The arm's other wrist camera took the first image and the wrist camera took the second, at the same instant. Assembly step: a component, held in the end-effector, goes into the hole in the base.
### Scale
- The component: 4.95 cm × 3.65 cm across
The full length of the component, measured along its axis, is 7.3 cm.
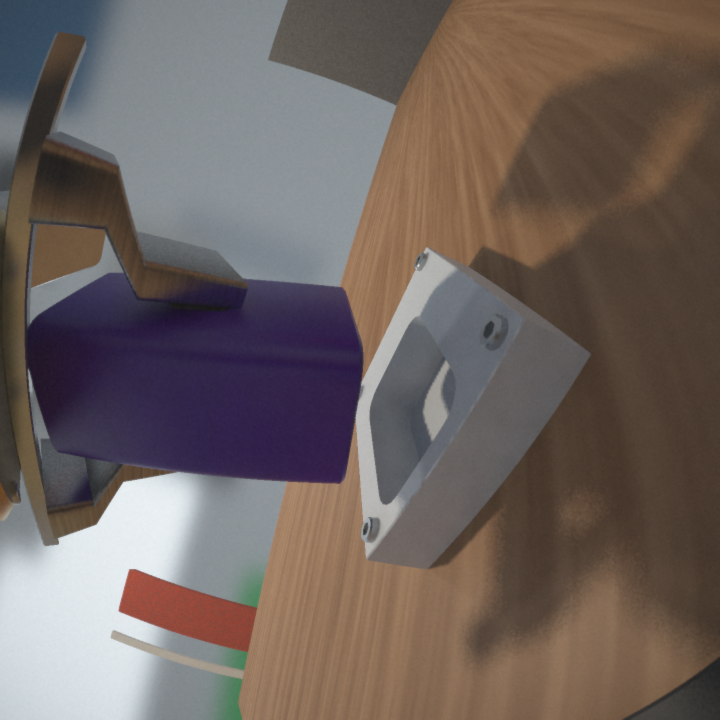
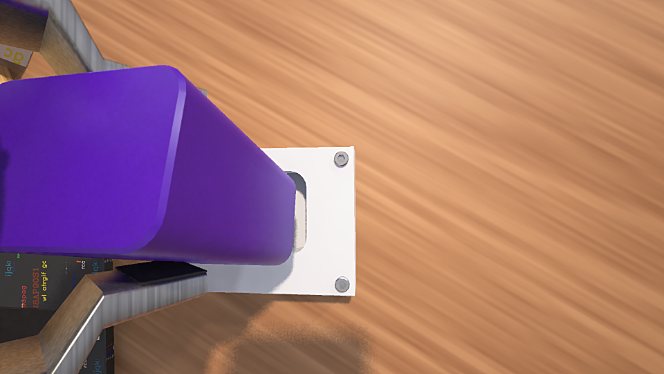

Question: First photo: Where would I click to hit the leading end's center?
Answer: (343, 375)
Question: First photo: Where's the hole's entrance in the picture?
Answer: (402, 400)
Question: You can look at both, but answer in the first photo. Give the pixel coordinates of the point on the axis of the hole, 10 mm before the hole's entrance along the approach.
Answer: (368, 389)
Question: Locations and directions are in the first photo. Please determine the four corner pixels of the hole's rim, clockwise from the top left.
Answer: (415, 309), (463, 390), (381, 517), (367, 405)
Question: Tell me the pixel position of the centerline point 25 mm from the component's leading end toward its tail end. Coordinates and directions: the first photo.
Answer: (245, 368)
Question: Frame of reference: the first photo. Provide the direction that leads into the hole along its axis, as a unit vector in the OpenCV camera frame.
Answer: [0.92, 0.33, 0.22]
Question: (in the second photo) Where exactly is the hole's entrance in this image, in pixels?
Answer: (252, 212)
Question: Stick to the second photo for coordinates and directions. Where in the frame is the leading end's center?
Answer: (236, 218)
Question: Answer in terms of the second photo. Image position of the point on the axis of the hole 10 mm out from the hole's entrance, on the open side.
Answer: (244, 214)
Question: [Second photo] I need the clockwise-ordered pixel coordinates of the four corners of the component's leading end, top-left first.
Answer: (190, 179), (295, 176), (289, 263), (178, 260)
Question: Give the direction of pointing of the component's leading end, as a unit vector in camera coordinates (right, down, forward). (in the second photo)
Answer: [0.18, 0.26, 0.95]
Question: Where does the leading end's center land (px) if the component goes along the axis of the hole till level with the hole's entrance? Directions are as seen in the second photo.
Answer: (252, 215)
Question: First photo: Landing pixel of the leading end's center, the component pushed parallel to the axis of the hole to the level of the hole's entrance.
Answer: (404, 396)
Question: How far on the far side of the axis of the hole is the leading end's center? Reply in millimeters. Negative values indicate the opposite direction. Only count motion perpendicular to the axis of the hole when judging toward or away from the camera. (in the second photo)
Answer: 0.4
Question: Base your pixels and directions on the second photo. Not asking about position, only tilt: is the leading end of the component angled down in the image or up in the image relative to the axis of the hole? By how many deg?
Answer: 15 degrees down
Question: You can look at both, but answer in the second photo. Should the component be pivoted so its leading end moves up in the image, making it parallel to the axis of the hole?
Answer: Yes
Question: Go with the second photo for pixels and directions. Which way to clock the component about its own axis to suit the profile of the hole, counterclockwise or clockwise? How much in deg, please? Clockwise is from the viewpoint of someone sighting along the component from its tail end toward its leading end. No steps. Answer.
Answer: 0 degrees
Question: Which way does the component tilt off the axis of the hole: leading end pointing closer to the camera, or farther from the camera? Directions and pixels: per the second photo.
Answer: Closer
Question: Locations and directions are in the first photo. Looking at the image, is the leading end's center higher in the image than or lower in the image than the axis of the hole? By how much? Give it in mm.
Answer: 1.1 mm higher
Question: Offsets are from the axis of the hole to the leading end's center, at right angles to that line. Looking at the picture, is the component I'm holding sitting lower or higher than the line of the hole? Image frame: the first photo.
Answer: higher
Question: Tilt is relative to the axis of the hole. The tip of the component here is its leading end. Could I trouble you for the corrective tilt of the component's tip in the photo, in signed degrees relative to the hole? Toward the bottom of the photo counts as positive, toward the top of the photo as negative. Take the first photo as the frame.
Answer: +15°
